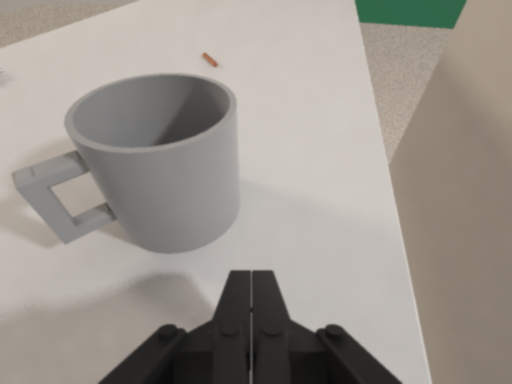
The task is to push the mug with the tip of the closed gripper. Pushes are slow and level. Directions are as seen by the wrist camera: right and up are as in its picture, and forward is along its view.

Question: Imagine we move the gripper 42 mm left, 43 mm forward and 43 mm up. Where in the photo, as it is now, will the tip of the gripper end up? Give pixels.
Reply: [181, 194]

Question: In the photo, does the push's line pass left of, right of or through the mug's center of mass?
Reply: Through it

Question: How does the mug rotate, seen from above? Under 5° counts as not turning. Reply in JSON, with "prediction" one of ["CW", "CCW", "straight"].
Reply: {"prediction": "straight"}

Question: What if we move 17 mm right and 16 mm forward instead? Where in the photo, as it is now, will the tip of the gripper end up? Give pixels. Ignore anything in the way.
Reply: [285, 283]

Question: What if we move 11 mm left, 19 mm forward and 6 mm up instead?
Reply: [230, 270]
